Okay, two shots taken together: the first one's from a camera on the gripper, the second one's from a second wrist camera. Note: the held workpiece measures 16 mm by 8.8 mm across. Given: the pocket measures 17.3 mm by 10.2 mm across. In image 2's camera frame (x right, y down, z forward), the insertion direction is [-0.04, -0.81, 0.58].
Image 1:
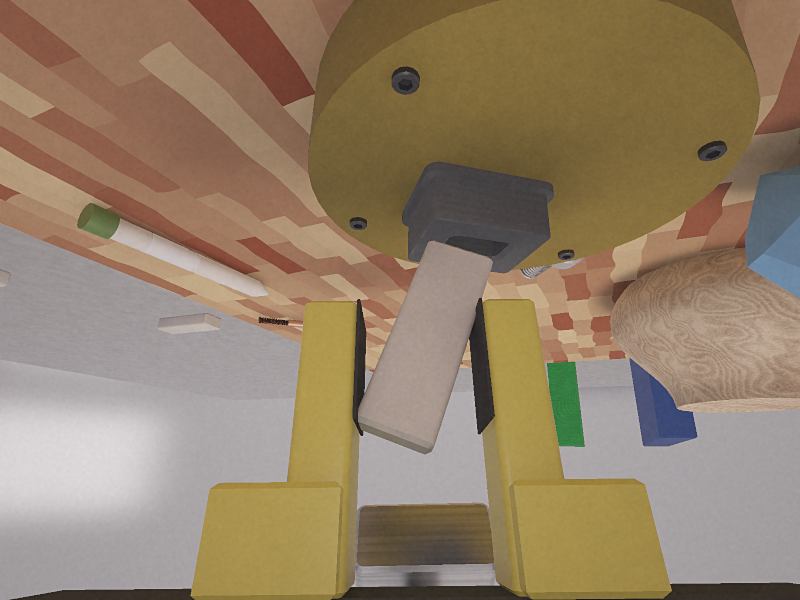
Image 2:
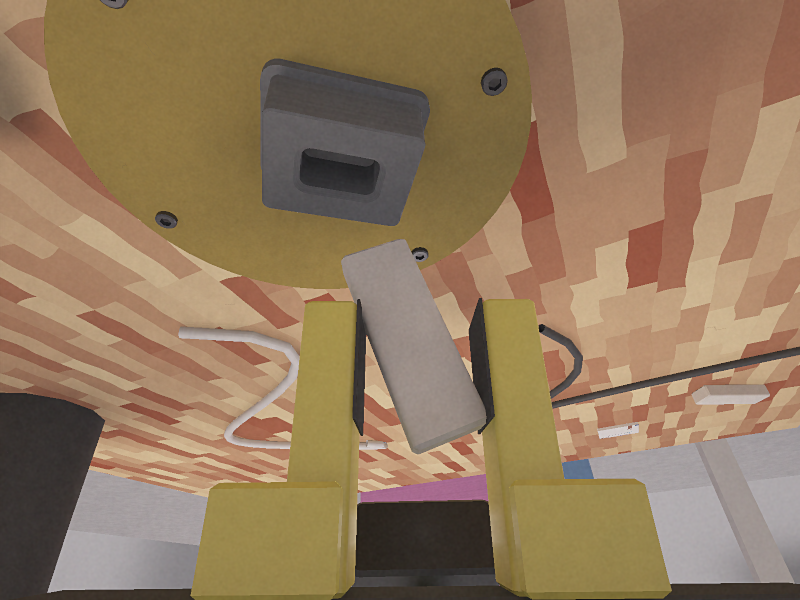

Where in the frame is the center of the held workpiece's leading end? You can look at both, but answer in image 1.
[459, 257]
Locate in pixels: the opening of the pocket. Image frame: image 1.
[475, 249]
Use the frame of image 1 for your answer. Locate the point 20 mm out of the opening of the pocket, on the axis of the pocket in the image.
[477, 317]
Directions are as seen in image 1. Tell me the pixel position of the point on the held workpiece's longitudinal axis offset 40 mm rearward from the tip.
[402, 412]
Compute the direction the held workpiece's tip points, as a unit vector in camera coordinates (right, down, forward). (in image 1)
[0.35, -0.82, 0.46]
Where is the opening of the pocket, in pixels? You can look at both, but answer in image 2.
[339, 176]
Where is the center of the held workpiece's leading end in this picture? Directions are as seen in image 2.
[373, 255]
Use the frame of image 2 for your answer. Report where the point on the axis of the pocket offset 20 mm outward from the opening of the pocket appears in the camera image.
[335, 242]
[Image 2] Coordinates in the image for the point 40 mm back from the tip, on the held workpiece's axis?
[440, 412]
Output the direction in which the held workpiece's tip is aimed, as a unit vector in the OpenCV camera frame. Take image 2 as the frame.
[-0.37, -0.84, 0.41]
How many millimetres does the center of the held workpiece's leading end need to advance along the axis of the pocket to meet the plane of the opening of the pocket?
10 mm
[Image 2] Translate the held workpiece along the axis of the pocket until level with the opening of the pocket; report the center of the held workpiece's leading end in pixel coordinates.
[372, 225]
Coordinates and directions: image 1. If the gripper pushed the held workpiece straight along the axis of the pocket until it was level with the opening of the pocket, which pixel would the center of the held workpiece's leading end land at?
[458, 221]
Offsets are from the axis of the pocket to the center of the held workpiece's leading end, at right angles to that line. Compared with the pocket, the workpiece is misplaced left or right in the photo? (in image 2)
Right
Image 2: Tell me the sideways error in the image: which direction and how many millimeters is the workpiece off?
Right, 8 mm
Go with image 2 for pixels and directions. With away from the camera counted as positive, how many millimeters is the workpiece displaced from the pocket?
15 mm
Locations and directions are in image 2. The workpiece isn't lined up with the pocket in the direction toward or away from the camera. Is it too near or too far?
Too far
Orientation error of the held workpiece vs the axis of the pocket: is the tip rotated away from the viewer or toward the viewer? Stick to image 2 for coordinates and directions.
Toward
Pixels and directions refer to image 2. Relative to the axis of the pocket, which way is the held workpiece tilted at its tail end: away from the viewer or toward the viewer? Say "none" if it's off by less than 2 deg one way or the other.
Away
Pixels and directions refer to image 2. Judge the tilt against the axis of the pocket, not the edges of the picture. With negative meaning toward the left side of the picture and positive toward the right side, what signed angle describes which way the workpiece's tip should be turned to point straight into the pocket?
+19.7°
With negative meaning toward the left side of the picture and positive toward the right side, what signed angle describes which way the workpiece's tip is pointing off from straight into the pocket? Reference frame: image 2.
-19.7°
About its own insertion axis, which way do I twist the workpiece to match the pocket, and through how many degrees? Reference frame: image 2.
Clockwise, through 14.9 degrees.
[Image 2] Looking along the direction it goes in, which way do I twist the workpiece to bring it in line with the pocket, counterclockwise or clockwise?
Twist it 14.9° clockwise.
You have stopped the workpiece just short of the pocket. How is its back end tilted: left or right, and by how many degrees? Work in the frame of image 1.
Left, 17.2°
